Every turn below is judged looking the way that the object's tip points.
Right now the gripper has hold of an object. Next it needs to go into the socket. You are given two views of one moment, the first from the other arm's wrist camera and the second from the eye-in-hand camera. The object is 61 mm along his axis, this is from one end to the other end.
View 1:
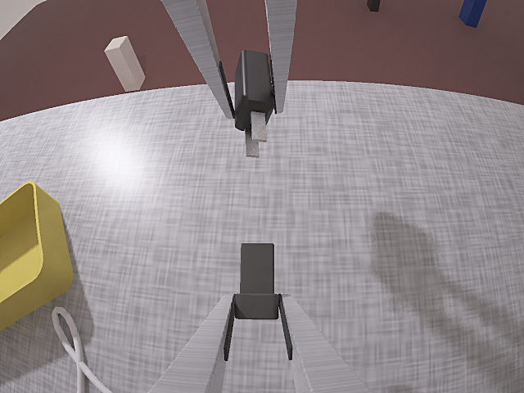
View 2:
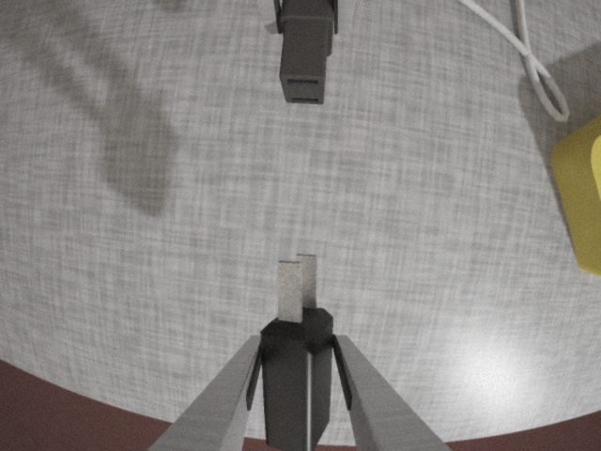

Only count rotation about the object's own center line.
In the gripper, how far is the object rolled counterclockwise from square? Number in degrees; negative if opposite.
21
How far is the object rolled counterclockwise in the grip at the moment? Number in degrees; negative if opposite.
21
